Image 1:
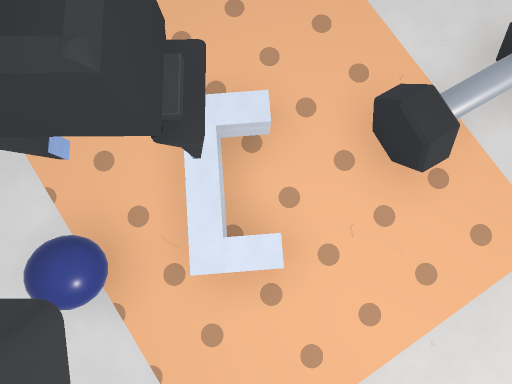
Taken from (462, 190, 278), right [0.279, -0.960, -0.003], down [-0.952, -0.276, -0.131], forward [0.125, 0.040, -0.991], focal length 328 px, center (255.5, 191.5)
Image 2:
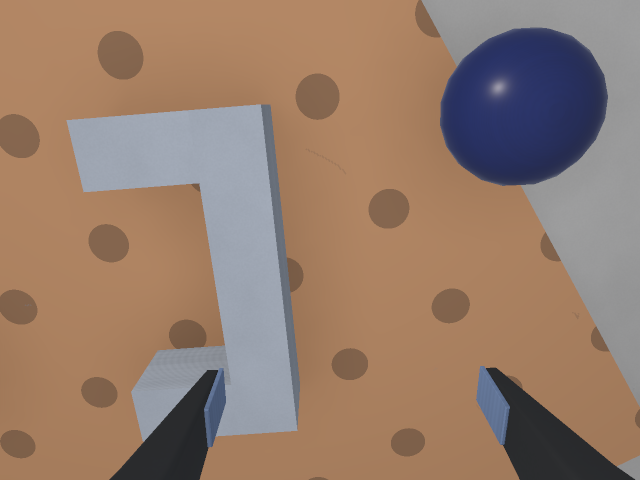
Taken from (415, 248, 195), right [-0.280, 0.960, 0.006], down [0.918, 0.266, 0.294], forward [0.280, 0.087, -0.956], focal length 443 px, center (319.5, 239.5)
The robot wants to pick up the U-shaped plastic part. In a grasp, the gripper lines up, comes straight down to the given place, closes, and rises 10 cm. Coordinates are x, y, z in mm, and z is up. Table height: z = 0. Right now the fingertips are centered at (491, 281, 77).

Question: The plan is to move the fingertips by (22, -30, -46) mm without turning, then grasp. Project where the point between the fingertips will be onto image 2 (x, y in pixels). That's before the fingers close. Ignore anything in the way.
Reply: (258, 342)

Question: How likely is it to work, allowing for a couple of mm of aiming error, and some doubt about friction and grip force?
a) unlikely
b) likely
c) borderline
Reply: c
